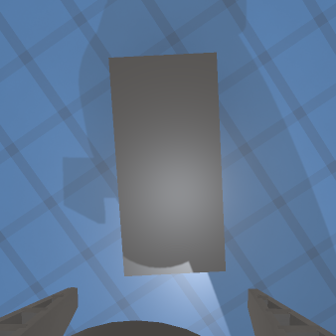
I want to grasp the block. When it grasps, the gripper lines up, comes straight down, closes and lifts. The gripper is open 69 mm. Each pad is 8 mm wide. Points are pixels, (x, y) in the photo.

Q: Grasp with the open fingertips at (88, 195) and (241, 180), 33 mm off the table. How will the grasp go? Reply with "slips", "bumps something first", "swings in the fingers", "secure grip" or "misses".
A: misses
